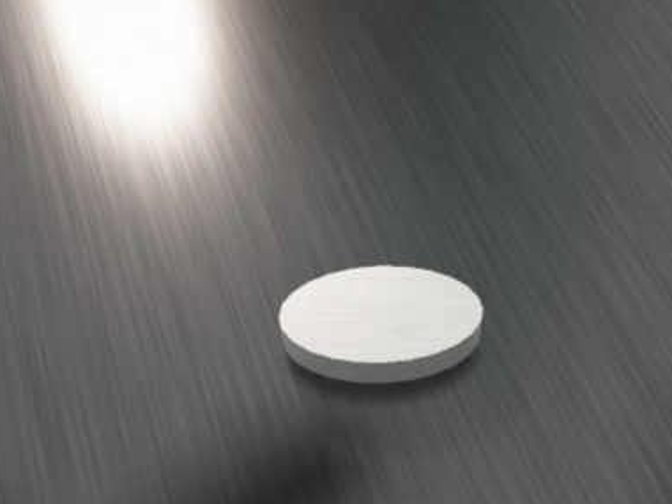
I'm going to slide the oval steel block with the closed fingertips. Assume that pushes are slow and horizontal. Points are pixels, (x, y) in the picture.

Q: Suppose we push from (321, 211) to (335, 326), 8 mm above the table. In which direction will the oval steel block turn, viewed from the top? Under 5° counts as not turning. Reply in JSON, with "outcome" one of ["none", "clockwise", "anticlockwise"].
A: {"outcome": "anticlockwise"}
